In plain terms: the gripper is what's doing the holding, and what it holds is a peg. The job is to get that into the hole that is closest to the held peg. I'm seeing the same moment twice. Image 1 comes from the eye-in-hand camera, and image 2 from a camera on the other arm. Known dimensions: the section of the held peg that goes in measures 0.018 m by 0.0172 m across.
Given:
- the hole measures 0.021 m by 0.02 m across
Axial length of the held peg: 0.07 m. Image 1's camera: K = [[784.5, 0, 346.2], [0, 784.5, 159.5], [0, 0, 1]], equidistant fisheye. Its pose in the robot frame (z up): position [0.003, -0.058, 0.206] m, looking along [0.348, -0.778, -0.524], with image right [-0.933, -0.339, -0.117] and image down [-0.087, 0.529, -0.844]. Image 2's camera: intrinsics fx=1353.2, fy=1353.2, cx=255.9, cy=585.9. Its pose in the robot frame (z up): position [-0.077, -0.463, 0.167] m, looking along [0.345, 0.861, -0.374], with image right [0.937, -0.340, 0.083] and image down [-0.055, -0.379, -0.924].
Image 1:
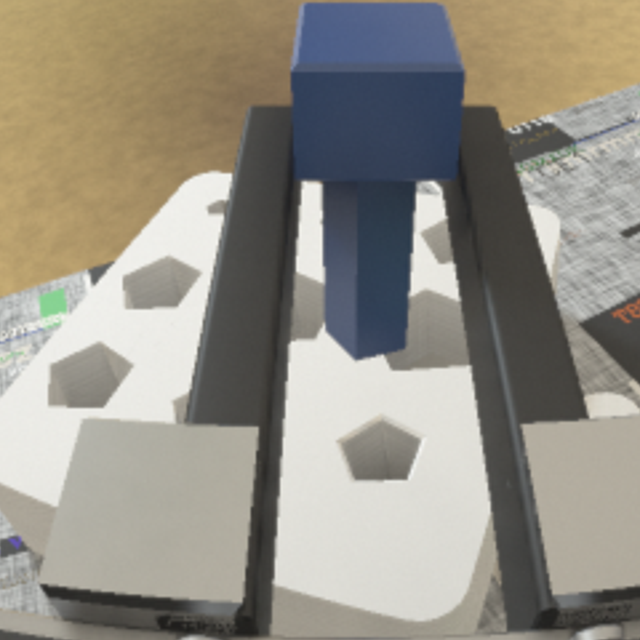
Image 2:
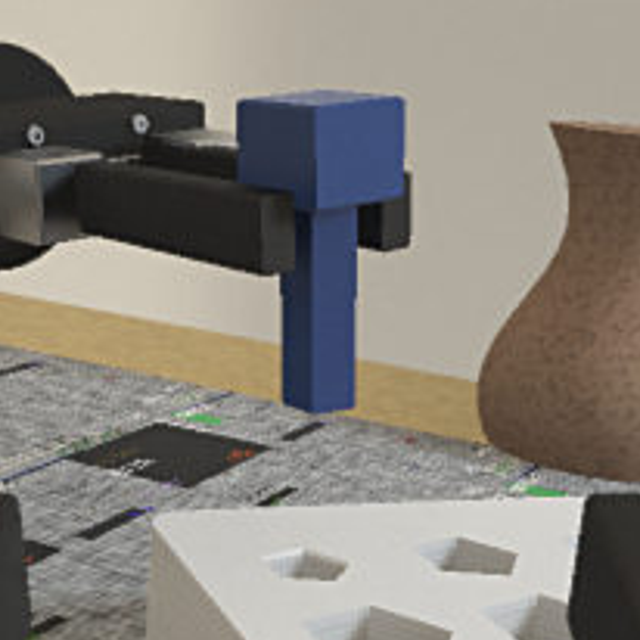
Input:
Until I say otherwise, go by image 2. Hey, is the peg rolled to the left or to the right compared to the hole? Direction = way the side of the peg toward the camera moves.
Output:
right

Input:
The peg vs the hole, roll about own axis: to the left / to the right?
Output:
right

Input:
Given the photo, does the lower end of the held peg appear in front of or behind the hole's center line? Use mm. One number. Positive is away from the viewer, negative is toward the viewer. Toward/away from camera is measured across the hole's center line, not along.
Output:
-0.9

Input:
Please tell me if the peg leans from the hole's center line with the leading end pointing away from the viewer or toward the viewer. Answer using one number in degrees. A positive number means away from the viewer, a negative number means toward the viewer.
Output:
4

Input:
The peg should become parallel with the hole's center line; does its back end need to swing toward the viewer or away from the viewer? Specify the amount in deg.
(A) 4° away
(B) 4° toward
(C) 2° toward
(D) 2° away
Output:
A

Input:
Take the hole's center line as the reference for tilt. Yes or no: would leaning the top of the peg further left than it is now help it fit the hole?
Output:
no

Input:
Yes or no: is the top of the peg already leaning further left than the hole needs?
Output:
yes
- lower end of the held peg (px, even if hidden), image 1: [368, 332]
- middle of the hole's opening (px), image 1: [381, 450]
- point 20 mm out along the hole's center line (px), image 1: [373, 400]
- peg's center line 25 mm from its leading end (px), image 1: [371, 243]
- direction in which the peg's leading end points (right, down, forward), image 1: [0.00, 0.84, 0.55]
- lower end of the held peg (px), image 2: [320, 404]
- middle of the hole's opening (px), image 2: [306, 565]
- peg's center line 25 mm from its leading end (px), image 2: [320, 301]
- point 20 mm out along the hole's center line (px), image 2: [314, 490]
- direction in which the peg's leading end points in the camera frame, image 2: [0.02, 0.90, 0.43]
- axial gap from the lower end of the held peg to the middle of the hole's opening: 42.3 mm
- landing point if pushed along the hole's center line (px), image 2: [304, 566]
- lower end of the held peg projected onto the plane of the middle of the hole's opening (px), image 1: [385, 449]
